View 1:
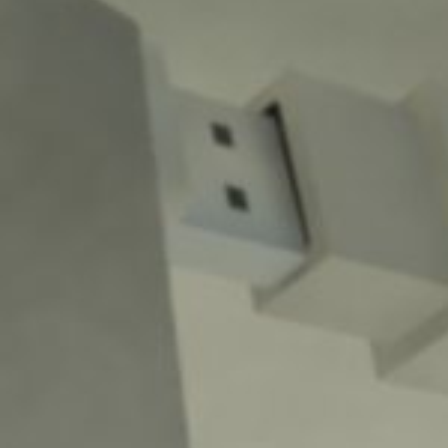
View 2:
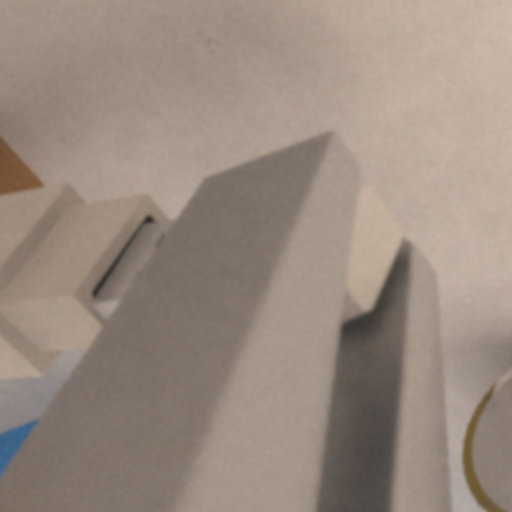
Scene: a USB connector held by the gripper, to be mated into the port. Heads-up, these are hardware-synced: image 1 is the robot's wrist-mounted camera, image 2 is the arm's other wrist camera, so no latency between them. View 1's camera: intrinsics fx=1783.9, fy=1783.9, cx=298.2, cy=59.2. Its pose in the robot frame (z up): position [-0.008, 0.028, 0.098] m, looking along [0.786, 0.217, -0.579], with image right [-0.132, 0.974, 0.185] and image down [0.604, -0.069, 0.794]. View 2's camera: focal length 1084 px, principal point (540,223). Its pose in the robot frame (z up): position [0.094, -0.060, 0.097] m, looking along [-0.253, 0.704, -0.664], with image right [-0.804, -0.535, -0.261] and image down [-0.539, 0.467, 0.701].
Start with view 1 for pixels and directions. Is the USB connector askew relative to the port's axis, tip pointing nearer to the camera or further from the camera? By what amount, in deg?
0 degrees

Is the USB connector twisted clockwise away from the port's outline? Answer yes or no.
No

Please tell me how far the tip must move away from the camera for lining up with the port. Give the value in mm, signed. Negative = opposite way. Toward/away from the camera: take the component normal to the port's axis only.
0.8

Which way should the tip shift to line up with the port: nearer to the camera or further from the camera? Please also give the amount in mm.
Further, 0.8 mm

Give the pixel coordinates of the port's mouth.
(271,187)

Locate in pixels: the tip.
(273,202)

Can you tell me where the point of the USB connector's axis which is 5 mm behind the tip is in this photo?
(217,186)

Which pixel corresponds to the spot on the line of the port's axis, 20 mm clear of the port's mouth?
(32,118)

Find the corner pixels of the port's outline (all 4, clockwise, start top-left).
(234,133), (278,96), (311,246), (264,282)

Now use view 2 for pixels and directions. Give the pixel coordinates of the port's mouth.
(134,267)

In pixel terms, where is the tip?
(129,275)

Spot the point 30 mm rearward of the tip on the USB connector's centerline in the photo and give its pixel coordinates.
(343,249)

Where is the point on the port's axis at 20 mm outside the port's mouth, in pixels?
(270,250)

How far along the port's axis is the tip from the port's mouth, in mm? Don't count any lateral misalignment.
0.2 mm

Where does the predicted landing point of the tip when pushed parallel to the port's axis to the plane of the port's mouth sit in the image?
(128,275)

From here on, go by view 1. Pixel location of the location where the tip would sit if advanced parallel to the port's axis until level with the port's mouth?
(274,203)

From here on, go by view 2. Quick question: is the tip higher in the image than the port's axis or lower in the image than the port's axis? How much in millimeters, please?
Lower, 0.8 mm

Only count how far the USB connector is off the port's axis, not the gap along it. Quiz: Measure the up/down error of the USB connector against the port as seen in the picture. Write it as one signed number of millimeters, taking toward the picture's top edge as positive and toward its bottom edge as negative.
-0.8 mm
